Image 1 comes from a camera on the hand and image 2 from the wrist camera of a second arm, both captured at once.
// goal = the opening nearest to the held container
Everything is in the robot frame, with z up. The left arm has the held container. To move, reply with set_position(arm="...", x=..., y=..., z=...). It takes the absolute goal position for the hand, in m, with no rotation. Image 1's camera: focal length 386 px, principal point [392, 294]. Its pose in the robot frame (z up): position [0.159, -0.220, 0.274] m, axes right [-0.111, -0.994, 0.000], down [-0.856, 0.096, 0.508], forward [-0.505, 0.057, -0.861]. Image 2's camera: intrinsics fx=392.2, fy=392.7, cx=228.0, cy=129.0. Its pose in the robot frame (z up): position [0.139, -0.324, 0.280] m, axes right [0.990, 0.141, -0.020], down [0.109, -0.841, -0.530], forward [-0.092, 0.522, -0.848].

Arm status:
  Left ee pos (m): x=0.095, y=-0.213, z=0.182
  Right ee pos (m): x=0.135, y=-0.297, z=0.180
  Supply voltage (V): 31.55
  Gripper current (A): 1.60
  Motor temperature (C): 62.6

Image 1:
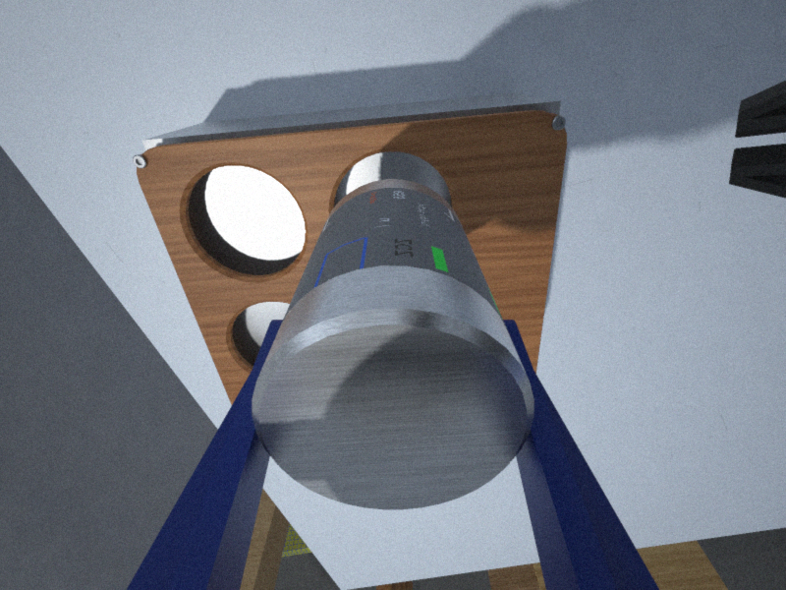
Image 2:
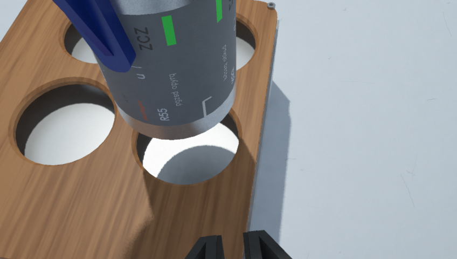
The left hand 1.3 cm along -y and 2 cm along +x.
set_position(arm="left", x=0.115, y=-0.226, z=0.182)
